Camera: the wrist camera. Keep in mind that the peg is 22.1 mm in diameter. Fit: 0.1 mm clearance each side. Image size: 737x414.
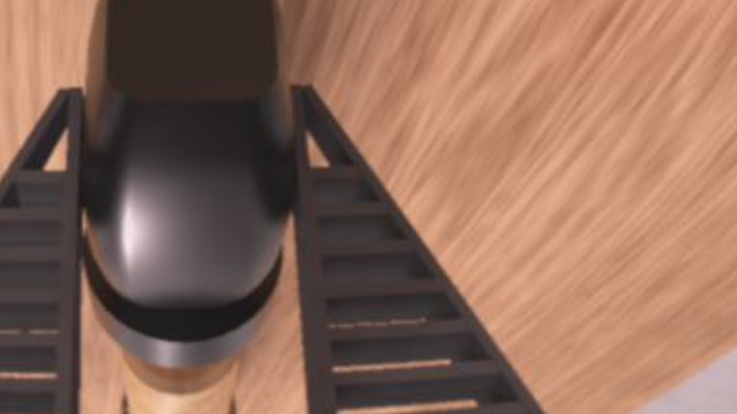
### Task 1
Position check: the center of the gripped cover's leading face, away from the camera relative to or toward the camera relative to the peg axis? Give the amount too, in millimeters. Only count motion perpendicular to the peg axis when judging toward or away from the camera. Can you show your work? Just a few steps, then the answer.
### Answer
Leading end at (181, 280), peg at (180, 333)
Gap along the axis ≈ 24.7 mm
Pushed straight on, it lands at (180, 333)
Its miss has a component of 0.2 px away from the camera
Scale that way ≈ 5.23 px/mm
Offset = 0.2 / 5.23 = 0.0 mm
Answer: 0.0 mm
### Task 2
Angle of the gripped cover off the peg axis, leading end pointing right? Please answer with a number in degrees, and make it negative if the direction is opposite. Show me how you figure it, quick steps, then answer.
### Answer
Leading end at (181, 280)
50 mm back along its center line: (187, 106)
If it were straight, that would be at (185, 106)
The difference has a component of 1.7 px right
At about 8.9 px/mm, that's 1.7 / 8.9 = 0.2 mm
Its rear end leans asin(0.2 / 50) = 0° that way
Answer: 0
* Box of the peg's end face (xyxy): [130, 287, 231, 381]
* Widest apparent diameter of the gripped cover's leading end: 187 px
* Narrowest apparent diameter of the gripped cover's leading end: 170 px
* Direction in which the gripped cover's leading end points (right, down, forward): [-0.04, 0.61, 0.79]
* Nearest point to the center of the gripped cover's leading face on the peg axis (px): (181, 280)
